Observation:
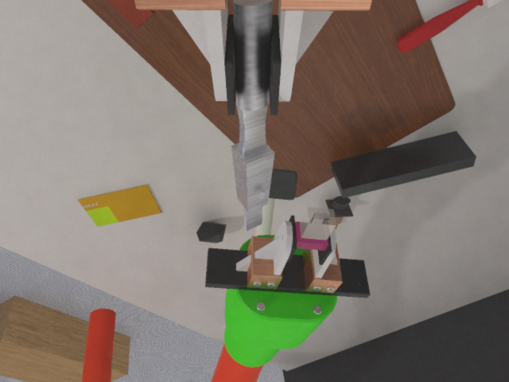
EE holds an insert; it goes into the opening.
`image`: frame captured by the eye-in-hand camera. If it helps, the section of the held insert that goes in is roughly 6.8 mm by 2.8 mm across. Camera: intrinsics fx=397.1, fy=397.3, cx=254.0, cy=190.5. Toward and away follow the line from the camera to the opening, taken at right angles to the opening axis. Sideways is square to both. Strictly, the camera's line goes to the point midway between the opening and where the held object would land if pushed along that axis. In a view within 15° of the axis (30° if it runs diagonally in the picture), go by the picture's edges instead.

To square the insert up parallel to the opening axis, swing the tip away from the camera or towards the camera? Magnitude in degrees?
away, 3 degrees

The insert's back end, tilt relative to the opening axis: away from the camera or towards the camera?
away

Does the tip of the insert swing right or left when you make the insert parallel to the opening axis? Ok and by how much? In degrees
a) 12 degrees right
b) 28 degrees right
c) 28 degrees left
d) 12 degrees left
d

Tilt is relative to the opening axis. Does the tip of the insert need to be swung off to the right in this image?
No.

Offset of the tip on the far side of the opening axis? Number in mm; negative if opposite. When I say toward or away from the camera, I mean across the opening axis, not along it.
-38

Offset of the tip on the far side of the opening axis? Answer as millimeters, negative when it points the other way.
-38

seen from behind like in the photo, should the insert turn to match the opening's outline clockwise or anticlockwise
clockwise

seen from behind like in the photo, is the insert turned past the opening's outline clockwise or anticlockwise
anticlockwise
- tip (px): (252, 225)
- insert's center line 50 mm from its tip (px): (252, 114)
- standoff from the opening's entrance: 26 mm
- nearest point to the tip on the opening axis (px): (340, 182)
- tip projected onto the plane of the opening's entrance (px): (242, 257)
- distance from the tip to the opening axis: 45 mm
